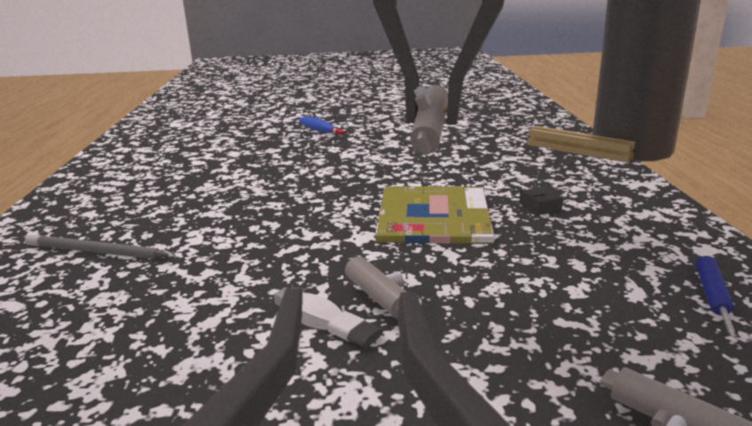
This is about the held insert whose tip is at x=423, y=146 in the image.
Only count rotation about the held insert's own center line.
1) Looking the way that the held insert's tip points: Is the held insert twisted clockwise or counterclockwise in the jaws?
Clockwise
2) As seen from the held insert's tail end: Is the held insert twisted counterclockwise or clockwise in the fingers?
Clockwise
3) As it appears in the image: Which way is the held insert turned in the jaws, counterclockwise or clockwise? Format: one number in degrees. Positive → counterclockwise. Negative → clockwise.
+21
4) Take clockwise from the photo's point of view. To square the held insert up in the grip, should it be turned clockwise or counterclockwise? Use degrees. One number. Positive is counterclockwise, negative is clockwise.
-21
